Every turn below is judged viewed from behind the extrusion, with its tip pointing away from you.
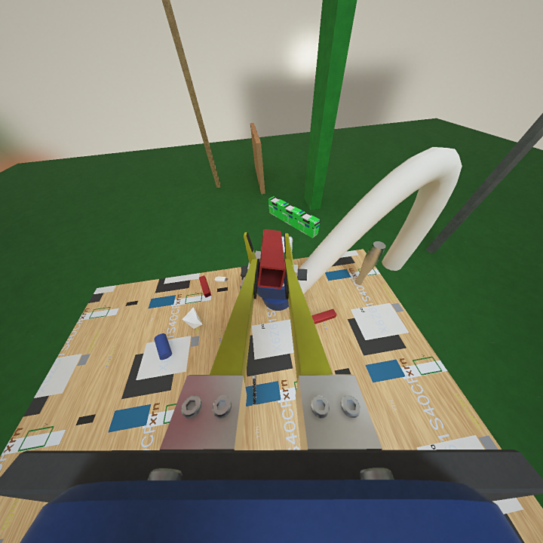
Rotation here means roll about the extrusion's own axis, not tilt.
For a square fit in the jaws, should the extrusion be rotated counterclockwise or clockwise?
Counterclockwise
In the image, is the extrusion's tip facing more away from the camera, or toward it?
Away
